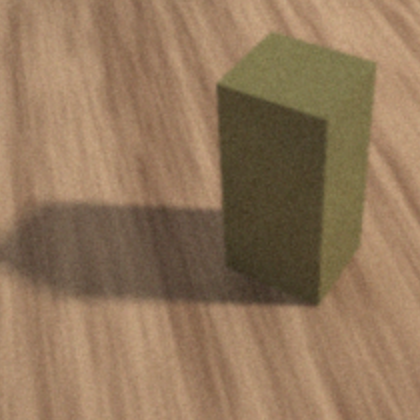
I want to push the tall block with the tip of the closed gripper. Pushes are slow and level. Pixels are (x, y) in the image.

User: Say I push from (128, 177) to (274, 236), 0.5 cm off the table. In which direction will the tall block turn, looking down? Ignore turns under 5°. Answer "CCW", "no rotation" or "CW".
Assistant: no rotation
